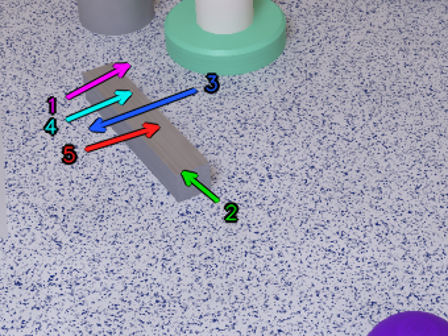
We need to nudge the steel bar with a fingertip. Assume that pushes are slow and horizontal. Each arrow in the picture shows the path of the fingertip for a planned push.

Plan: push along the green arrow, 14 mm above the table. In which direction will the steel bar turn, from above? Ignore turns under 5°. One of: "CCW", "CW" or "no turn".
no turn
